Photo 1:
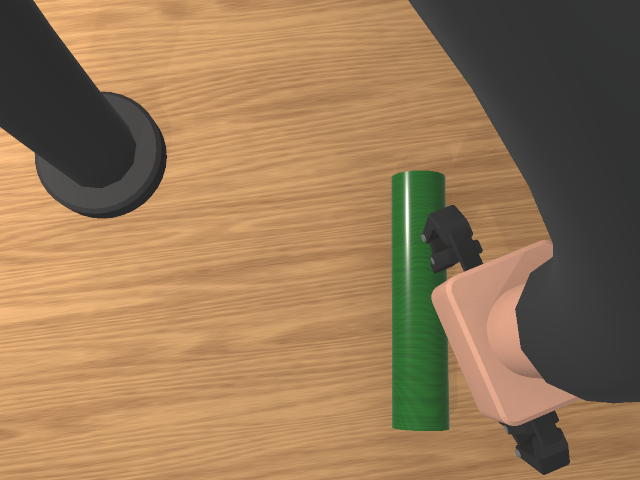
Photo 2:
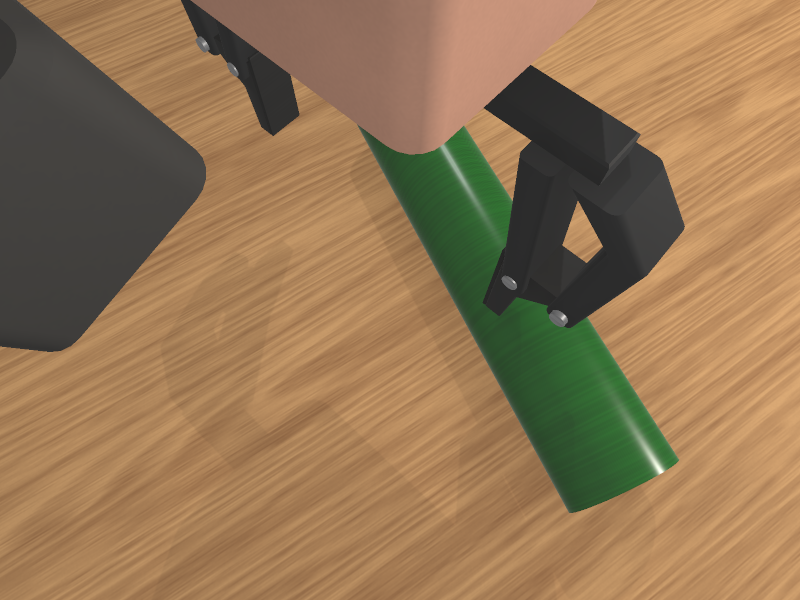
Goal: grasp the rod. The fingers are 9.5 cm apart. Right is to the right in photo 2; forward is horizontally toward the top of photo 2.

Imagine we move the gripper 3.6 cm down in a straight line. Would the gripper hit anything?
Yes.
